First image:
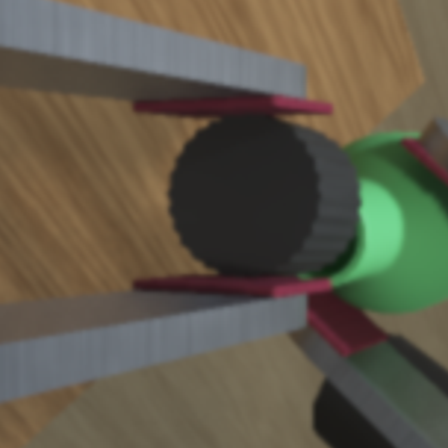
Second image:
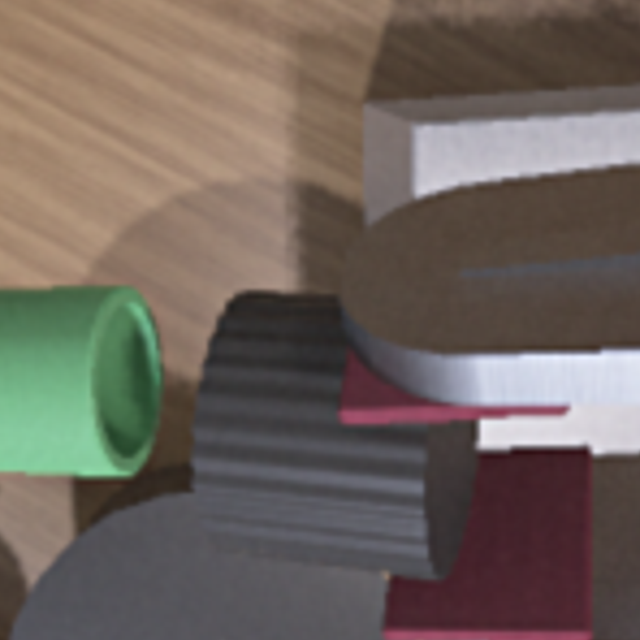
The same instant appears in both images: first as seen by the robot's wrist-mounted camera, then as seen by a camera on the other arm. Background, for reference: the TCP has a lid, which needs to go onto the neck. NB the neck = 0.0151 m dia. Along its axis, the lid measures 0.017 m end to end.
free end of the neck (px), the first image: (317, 235)
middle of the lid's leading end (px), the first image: (290, 201)
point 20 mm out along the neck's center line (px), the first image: (262, 245)
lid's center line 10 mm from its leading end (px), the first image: (262, 197)
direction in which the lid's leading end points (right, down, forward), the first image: [0.38, 0.02, 0.92]
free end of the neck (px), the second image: (129, 380)
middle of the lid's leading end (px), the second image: (236, 421)
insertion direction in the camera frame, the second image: [-0.86, -0.01, 0.51]
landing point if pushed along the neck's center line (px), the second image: (149, 419)
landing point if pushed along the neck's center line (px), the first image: (309, 199)
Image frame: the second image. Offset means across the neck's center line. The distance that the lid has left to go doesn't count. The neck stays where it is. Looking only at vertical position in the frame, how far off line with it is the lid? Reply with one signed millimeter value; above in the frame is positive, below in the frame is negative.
-3.1 mm
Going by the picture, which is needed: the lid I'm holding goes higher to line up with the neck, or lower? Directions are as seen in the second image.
higher
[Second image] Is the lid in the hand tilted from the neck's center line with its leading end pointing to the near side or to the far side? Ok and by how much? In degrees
2° to the near side
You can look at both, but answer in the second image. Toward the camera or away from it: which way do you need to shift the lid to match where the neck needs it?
Toward
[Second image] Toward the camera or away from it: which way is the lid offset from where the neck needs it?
Away
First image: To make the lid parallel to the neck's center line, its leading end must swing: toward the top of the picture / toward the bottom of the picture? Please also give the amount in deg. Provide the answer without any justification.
4° up
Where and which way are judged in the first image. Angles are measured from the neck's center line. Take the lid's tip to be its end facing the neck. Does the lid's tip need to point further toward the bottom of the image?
No
